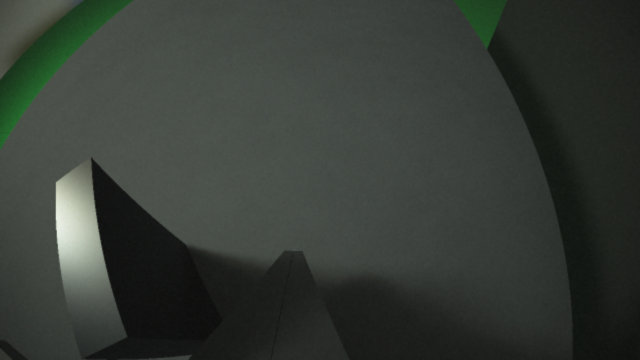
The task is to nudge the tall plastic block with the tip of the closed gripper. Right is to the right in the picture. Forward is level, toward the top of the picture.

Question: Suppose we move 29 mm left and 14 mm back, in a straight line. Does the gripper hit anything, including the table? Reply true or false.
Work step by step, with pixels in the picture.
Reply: Path of the gripper's tip: (294, 261) to (224, 288)
Height above the table: 15 mm to 15 mm
After 15 mm, a finger hits the tall plastic block at (175, 338).
Answer: true

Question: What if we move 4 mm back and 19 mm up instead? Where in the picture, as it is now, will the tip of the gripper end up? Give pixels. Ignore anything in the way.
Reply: (289, 259)

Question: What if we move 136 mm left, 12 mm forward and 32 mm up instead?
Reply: (38, 191)
